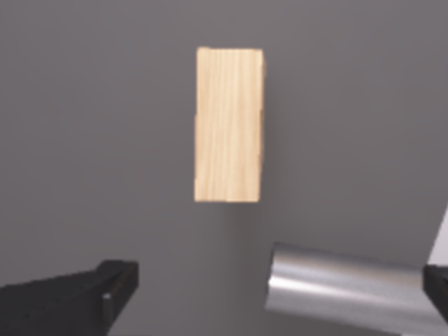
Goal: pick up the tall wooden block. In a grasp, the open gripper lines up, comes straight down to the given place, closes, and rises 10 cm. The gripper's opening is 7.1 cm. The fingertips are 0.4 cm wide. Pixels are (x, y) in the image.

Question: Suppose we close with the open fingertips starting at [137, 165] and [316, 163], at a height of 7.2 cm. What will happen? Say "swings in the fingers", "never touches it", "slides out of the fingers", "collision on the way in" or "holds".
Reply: holds
